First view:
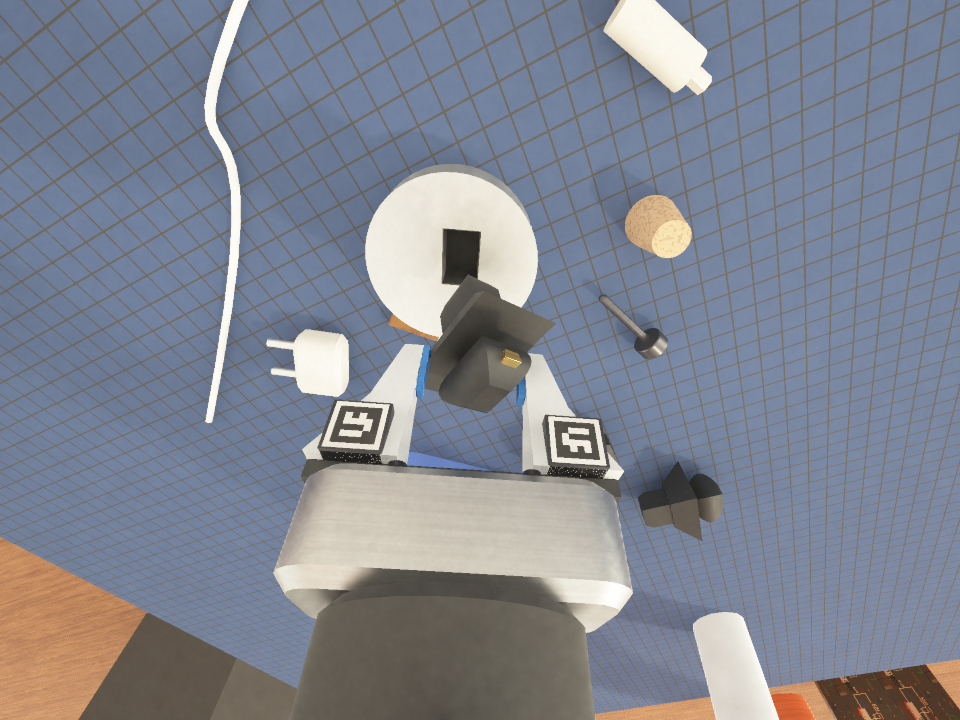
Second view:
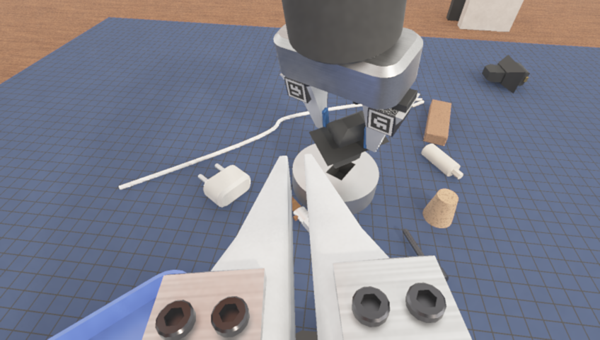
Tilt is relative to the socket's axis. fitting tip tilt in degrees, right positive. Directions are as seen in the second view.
-4
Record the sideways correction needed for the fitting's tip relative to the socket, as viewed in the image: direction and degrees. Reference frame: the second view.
Right, 4°
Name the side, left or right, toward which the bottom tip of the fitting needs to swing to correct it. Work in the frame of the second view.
right
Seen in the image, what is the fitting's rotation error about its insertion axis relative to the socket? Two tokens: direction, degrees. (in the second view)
clockwise 29
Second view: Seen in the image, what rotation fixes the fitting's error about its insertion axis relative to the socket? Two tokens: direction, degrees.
anticlockwise 29
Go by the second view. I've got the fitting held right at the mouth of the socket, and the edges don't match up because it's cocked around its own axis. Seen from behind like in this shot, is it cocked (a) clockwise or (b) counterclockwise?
a
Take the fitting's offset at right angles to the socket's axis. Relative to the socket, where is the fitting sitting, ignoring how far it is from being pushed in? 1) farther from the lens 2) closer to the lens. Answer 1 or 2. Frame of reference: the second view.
2
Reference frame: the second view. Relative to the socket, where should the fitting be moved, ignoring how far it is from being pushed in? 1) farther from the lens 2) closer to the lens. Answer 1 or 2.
1
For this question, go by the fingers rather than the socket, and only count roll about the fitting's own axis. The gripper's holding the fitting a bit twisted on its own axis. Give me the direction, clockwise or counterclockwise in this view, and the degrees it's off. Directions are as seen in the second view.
Clockwise, 31°
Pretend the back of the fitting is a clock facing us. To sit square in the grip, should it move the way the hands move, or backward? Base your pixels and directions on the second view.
It should move backward, 31°.
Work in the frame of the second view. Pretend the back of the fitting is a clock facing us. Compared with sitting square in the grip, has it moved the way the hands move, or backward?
It has moved the way the hands move, 31°.
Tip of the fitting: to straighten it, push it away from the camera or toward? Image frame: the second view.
Toward
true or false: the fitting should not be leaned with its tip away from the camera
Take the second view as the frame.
true
